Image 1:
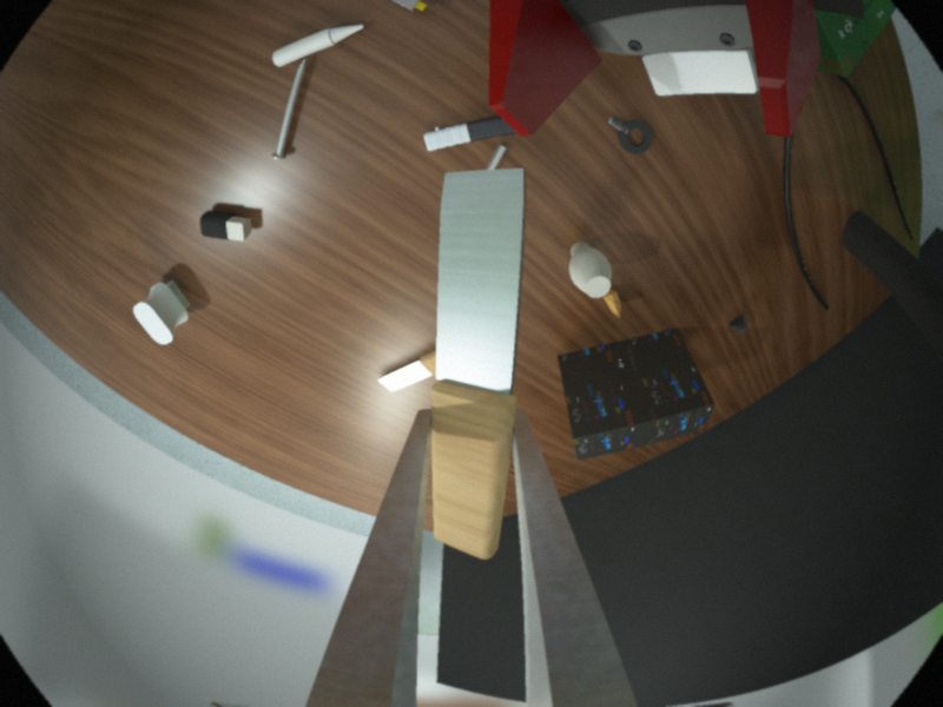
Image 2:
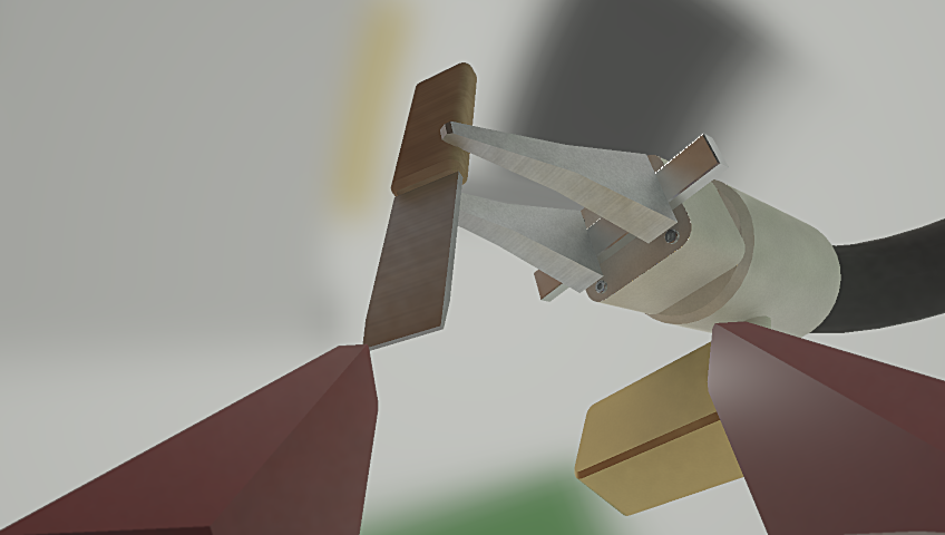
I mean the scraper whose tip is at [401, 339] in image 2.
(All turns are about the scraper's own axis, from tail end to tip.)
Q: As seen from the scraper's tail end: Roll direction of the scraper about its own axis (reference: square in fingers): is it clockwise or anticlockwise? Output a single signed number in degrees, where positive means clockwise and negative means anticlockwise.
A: -27.5
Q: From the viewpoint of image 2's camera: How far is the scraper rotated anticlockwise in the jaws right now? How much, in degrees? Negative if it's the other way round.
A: -27.5
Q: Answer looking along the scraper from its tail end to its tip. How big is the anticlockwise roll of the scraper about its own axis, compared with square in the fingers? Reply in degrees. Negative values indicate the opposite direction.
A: +27.5
